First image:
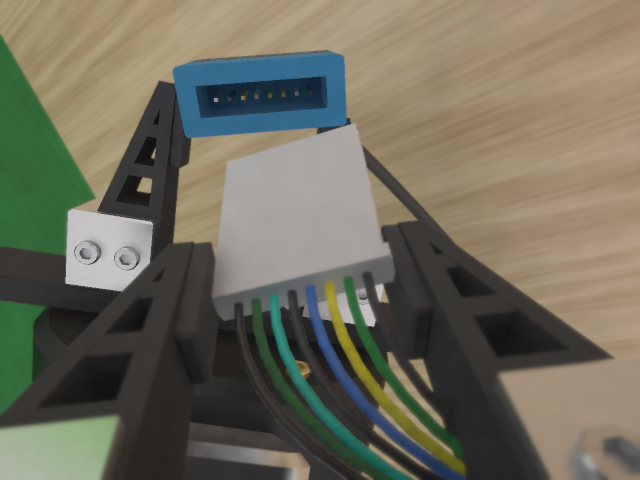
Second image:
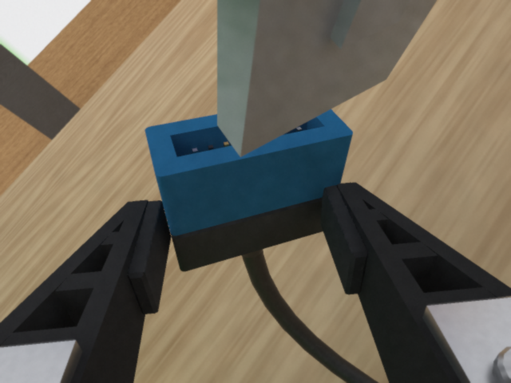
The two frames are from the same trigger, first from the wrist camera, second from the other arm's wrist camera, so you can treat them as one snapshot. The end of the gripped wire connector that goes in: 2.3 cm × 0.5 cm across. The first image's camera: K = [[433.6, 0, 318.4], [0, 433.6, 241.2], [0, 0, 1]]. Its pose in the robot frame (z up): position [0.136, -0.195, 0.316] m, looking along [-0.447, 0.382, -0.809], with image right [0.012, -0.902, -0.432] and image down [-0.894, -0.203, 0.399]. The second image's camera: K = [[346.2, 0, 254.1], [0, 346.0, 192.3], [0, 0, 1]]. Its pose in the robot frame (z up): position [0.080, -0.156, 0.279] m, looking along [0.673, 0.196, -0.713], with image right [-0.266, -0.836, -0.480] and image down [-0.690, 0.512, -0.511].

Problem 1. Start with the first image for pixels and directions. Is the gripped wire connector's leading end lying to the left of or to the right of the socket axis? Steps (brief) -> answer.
Leading end at [294, 153], socket at [262, 97]
Gap along the axis ≈ 8.7 mm
Pushed straight in, it lands at [292, 141]
Its miss has a component of 28.2 px right
Scale that way ≈ 5.35 px/mm
Offset = 28.2 / 5.35 = 5.3 mm
So: Right
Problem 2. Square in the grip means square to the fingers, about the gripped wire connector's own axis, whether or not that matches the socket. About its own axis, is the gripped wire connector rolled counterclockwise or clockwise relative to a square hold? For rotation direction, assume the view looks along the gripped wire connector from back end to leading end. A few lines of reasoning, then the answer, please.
Across its leading end, its midline runs from [233, 171] to [358, 134]
Square in the fingers, that would run from [228, 157] to [360, 149]
So it's rolled about 16° counterclockwise
So: Counterclockwise
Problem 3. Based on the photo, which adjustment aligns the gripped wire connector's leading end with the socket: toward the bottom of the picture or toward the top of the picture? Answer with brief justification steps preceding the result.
Leading end at [294, 153], socket at [262, 97]
Gap along the axis ≈ 8.7 mm
Pushed straight in, it lands at [292, 141]
Its miss has a component of 45.1 px toward the bottom of the picture
Scale that way ≈ 5.46 px/mm
Offset = 45.1 / 5.46 = 8.3 mm
So: Up
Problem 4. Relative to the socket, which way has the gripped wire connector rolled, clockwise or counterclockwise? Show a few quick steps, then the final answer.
Across its leading end, its midline runs from [233, 171] to [358, 134]
Matched to the socket, that would run from [228, 157] to [360, 148]
So it's rolled about 15° counterclockwise
So: Counterclockwise
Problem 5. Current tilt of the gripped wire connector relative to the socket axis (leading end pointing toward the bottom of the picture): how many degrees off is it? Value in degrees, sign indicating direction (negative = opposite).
-22
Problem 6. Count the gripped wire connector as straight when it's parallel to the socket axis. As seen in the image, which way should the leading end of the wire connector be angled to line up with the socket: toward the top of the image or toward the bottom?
bottom
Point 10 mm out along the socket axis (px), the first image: [261, 105]
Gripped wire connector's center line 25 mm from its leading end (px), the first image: [299, 264]
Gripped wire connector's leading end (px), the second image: [306, 102]
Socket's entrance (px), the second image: [248, 130]
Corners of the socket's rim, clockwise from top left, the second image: [170, 135], [309, 108], [324, 126], [176, 157]
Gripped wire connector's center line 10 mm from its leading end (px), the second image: [330, 37]
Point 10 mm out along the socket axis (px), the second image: [248, 69]
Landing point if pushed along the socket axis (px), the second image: [299, 157]
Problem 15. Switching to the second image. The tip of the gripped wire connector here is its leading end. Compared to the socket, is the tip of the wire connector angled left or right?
Left.
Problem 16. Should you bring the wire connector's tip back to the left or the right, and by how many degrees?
The right, 7°
